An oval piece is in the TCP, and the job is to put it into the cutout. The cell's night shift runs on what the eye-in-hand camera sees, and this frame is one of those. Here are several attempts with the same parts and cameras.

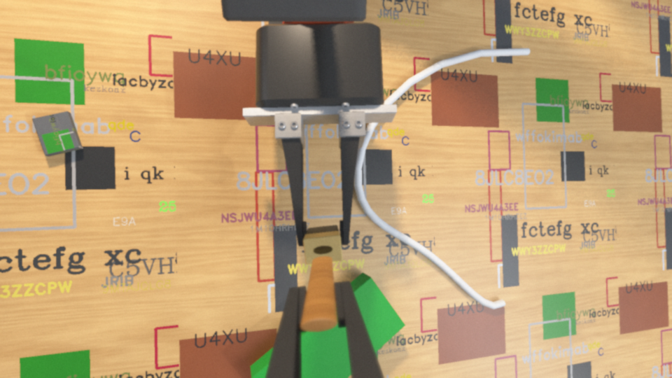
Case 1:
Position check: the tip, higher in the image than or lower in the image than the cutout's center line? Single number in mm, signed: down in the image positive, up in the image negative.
0

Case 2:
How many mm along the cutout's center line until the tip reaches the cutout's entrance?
Can't tell exactly from nearly end-on: probably 23 to 45 mm. A look from the side would settle it.

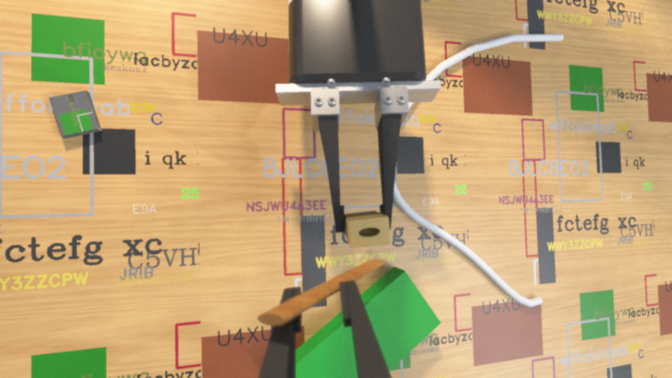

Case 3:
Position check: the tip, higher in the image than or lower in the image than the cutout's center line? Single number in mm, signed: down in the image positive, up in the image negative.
+13

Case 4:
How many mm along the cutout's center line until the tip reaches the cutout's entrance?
Can't tell exactly from nearly end-on: probably 10 to 30 mm. A look from the side would settle it.
